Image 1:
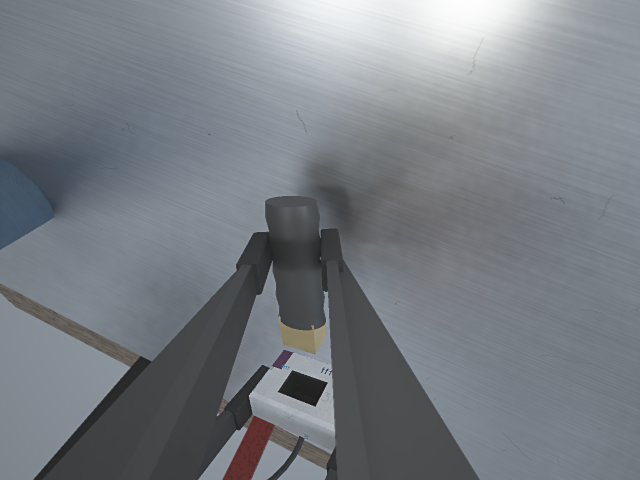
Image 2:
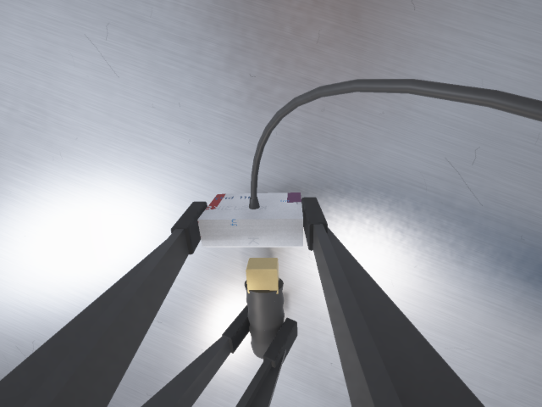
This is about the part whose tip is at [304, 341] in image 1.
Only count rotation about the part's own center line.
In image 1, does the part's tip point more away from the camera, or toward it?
Away
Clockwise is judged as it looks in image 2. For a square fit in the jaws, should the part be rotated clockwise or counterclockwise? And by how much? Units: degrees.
Clockwise, 25 deg
